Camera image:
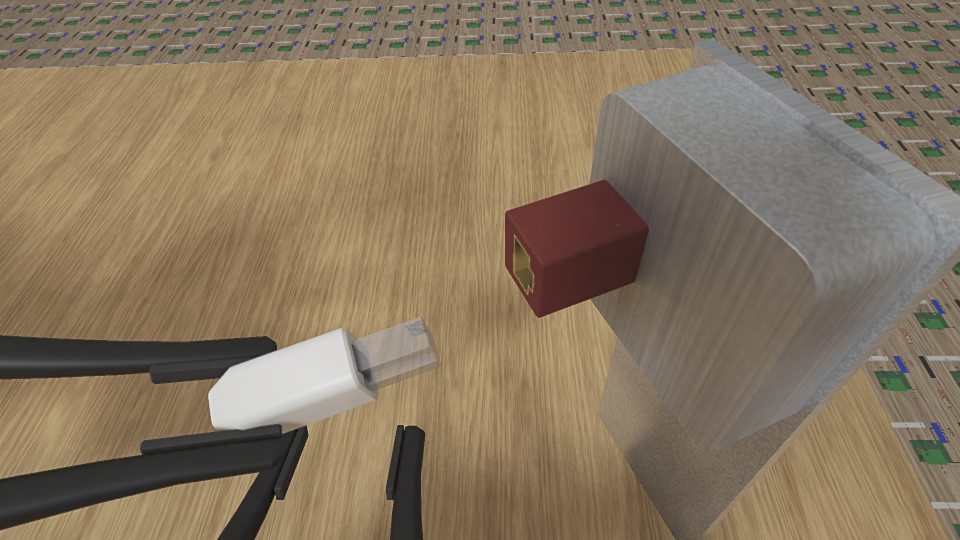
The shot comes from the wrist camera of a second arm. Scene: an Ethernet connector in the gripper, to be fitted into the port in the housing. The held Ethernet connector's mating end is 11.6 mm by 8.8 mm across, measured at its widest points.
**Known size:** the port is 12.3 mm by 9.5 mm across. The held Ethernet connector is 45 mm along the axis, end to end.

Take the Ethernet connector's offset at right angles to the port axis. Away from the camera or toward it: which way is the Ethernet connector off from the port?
toward
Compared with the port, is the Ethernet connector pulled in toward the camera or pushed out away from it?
Pulled in
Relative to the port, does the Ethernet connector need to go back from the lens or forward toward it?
Back from the lens, 6 mm.
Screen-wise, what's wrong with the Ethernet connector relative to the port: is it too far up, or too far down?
It's too far down on the screen.
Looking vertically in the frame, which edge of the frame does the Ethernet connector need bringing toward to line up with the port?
The top edge
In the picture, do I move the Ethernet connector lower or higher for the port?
Move it higher in the picture.
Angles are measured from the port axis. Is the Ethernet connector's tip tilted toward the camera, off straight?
Yes.
